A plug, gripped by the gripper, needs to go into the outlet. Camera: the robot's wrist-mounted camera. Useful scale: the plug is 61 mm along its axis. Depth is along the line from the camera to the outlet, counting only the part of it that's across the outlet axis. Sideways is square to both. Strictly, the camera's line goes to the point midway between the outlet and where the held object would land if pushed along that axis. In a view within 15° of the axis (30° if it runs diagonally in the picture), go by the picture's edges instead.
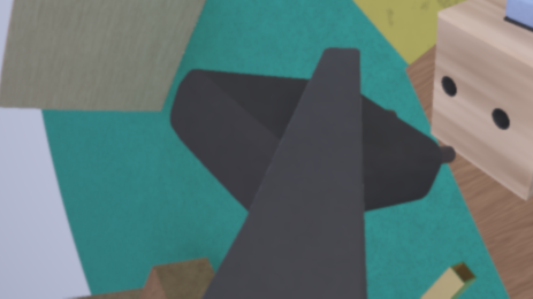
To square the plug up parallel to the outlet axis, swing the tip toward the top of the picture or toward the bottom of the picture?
up
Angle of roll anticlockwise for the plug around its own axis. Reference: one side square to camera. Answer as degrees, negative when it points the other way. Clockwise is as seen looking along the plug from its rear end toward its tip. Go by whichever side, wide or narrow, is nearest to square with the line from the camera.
-31.6
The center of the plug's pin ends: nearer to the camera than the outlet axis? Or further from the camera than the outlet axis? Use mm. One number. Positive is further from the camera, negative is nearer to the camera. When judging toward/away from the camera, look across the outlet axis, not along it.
1.7
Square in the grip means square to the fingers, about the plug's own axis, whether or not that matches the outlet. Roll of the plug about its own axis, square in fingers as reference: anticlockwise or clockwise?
clockwise
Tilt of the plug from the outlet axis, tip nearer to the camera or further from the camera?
further
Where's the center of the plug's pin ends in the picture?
[419, 135]
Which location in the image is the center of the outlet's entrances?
[474, 102]
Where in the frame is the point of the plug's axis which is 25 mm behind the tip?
[354, 139]
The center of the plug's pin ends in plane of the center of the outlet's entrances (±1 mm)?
no
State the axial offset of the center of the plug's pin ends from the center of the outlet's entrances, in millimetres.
18.7
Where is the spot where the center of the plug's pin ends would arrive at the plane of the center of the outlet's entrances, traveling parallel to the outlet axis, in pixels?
[471, 106]
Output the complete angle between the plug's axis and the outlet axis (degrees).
30.2
